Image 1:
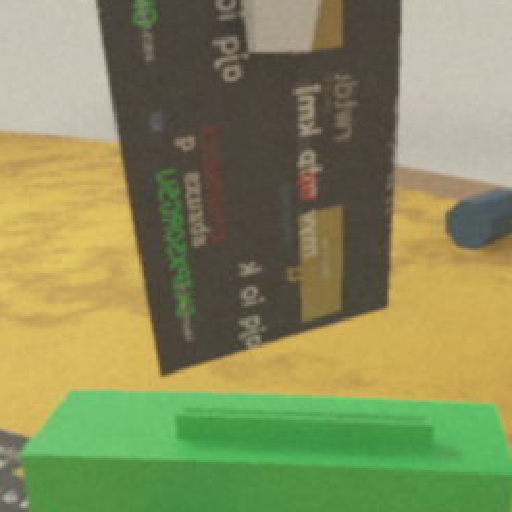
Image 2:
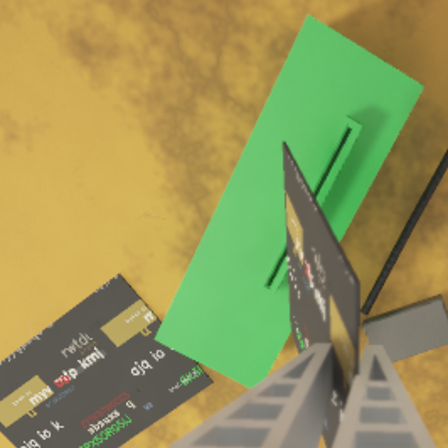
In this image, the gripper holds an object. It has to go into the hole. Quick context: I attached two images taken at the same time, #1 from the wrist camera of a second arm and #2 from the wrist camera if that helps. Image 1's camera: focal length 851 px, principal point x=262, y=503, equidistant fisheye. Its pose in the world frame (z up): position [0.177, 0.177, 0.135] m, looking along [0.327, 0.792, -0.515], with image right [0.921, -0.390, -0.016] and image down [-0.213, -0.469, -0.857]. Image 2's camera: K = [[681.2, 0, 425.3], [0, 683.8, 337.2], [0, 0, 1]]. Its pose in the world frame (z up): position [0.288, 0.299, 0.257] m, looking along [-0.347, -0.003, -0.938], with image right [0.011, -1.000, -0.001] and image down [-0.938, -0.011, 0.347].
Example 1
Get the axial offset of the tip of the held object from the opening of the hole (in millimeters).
17.7 mm

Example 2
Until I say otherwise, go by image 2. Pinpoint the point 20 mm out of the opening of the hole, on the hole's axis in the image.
x=295, y=223

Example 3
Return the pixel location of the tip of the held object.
x=288, y=240

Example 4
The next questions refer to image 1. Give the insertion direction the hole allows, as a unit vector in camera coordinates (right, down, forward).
[0.02, 0.86, 0.52]

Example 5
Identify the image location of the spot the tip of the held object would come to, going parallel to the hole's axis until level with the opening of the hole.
x=278, y=413

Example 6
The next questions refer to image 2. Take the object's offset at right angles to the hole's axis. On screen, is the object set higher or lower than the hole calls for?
lower

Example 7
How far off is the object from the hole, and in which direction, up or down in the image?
5.1 mm down

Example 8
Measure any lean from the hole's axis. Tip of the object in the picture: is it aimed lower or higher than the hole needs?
higher

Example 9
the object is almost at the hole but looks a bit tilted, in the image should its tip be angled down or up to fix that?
its tip should be angled down.

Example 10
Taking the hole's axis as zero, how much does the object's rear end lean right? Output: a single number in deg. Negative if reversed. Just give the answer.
18

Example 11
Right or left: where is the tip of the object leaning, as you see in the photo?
left

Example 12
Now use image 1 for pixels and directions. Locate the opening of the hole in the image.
x=304, y=414

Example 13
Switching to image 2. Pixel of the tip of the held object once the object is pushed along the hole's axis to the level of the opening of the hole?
x=299, y=227

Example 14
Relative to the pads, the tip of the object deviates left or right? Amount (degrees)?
left, 18 degrees

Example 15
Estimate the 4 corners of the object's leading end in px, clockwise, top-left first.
x=282, y=146, x=285, y=146, x=293, y=321, x=290, y=321

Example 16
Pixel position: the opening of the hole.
x=307, y=210

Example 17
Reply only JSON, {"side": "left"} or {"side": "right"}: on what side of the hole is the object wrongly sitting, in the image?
{"side": "left"}

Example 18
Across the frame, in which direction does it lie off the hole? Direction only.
left

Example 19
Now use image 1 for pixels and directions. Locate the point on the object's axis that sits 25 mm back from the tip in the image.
x=273, y=245

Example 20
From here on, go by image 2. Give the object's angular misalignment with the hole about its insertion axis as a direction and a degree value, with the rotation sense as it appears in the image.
anticlockwise 28 deg

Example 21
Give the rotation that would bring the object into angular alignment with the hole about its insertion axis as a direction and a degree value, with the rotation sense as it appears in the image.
clockwise 28 deg

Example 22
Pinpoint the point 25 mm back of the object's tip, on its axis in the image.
x=301, y=277

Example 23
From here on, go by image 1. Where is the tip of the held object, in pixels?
x=278, y=340
